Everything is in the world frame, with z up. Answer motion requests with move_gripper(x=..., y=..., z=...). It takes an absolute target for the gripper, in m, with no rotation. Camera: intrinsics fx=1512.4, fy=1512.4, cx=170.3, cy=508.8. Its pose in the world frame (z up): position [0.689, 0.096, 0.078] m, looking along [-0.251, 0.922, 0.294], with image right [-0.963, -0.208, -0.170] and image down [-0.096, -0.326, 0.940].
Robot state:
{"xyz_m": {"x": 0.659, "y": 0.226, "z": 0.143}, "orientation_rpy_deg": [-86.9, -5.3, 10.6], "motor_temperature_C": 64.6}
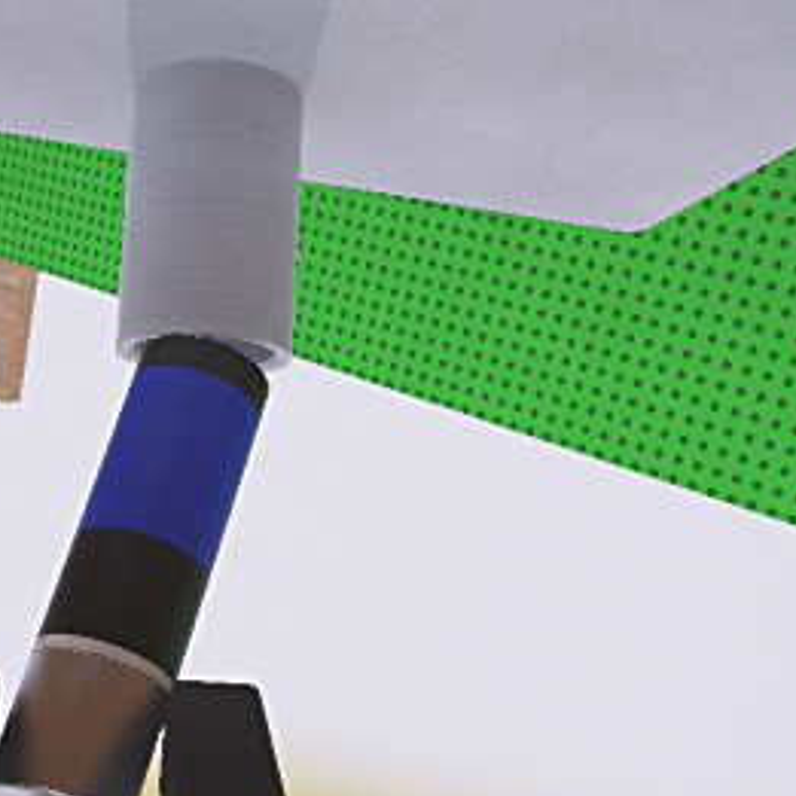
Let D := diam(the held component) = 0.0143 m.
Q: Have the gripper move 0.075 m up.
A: move_gripper(x=0.659, y=0.226, z=0.218)

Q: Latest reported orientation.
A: [-86.9, -5.3, 10.6]
